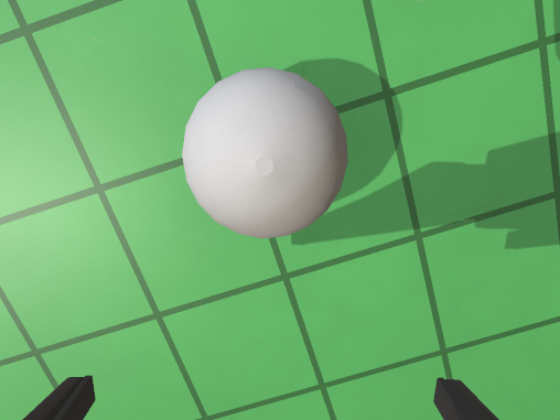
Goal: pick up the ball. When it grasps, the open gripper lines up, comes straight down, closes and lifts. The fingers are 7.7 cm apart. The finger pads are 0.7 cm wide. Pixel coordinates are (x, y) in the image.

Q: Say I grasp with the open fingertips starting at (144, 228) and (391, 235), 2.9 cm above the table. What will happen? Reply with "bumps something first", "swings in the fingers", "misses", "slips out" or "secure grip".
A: slips out
